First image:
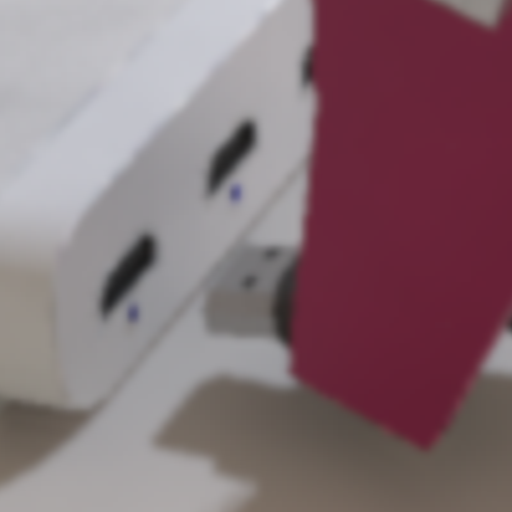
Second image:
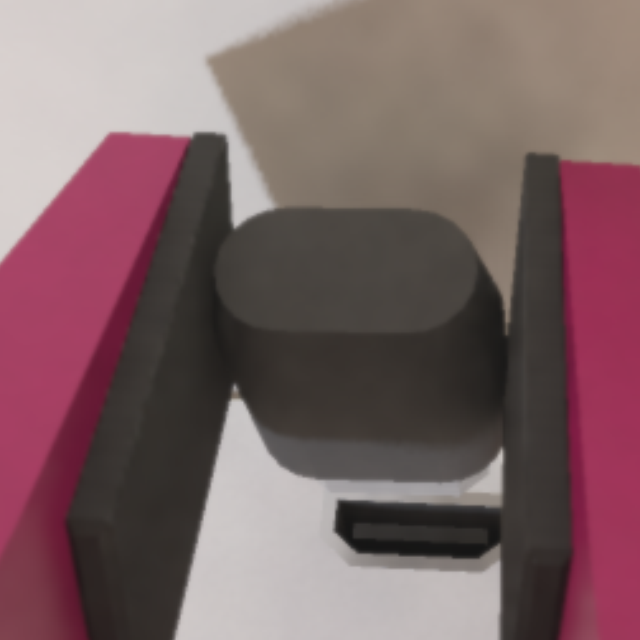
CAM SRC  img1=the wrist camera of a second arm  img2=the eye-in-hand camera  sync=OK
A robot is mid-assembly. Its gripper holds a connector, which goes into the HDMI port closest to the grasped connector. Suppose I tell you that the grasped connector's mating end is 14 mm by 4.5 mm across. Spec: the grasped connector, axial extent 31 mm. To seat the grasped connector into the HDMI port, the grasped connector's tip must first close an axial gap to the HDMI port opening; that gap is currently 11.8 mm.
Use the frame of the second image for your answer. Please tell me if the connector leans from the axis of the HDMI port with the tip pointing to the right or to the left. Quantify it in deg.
right, 1°
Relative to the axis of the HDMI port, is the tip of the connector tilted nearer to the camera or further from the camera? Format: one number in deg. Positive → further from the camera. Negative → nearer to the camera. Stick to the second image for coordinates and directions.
+6
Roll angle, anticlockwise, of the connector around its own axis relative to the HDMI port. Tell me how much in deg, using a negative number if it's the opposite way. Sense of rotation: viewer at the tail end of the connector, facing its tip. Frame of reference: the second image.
+1
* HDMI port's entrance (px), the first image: [127, 272]
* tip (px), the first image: [228, 283]
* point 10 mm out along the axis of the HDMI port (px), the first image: [210, 285]
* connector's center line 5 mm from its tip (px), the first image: [269, 286]
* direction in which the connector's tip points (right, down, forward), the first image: [-0.90, -0.05, 0.43]
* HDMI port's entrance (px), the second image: [419, 529]
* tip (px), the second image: [396, 466]
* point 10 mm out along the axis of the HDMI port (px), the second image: [410, 477]
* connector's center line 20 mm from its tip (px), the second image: [367, 356]
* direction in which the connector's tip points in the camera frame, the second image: [0.06, 0.37, 0.93]
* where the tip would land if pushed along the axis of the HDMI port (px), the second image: [408, 529]
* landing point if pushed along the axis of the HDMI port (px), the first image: [131, 268]
